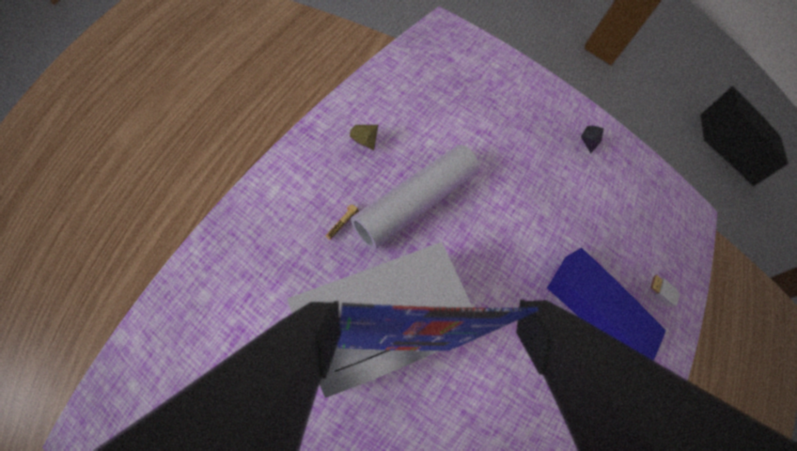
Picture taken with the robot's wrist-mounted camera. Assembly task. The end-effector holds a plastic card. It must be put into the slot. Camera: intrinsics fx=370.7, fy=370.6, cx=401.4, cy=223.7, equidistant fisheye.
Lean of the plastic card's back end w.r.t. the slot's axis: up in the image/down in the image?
up
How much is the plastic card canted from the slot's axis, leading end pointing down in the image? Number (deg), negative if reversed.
4
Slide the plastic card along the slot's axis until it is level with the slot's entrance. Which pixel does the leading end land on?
(390, 351)
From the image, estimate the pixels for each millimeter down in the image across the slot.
1.9
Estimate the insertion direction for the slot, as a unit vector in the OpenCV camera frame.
[-0.16, 0.38, 0.91]
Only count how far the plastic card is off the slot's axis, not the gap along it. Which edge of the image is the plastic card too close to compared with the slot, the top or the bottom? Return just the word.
top
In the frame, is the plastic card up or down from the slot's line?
It's up from the line in the frame.
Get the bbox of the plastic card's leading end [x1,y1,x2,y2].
[340, 346, 446, 350]
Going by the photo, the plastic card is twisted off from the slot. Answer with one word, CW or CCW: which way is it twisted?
CW
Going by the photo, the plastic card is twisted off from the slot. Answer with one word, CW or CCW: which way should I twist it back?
CCW
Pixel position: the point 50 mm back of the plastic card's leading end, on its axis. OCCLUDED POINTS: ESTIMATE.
(417, 332)
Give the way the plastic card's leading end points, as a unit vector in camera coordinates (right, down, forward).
[-0.18, 0.44, 0.88]
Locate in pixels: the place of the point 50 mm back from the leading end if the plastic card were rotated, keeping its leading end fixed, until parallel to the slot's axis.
(415, 341)
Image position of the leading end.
(394, 349)
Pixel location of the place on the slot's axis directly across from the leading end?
(386, 351)
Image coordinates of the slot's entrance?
(383, 352)
